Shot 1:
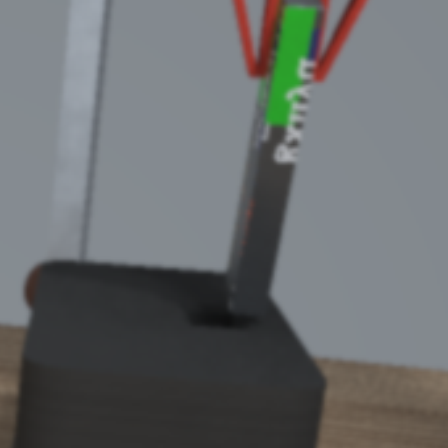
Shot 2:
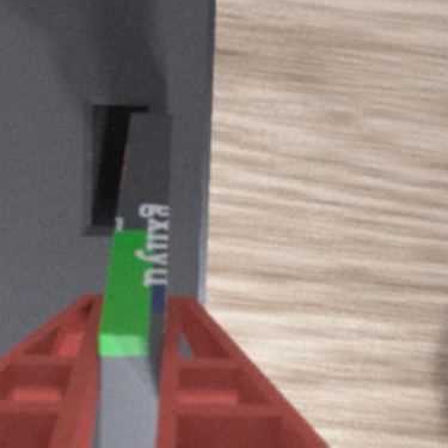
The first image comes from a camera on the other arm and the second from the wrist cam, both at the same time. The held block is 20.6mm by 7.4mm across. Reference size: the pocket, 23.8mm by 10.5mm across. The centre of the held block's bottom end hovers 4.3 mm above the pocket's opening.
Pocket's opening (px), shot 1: (214, 315)
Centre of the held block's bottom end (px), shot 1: (245, 296)
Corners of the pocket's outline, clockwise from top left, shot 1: (186, 303), (233, 307), (244, 328), (193, 324)
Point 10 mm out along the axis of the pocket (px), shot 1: (220, 270)
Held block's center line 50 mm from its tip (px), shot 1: (287, 66)
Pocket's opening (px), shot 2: (118, 168)
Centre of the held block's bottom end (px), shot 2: (150, 164)
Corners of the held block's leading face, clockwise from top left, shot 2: (131, 112), (172, 113), (169, 213), (130, 212)
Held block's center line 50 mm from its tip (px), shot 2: (136, 333)
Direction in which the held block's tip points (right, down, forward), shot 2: [-0.06, -0.37, 0.93]
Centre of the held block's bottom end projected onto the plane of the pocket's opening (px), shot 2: (152, 158)
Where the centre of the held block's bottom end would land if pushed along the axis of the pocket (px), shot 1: (242, 316)

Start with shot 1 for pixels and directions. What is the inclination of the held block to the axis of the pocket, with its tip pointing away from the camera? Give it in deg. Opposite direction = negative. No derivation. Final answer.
+13

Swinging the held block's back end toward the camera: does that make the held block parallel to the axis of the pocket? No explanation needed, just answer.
No

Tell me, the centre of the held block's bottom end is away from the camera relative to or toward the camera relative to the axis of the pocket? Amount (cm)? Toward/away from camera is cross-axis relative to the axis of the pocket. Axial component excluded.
Away, 0.26 cm

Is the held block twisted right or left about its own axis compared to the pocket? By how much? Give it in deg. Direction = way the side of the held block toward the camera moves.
0 deg

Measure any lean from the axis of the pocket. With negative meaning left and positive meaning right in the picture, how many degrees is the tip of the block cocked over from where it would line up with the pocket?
-2°

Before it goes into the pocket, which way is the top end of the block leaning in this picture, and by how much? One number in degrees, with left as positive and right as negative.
-2°

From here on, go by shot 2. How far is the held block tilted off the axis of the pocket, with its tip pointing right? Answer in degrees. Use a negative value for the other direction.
0

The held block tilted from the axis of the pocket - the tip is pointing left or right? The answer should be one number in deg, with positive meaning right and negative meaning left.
0

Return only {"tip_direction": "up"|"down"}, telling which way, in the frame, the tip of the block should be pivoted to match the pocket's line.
{"tip_direction": "down"}
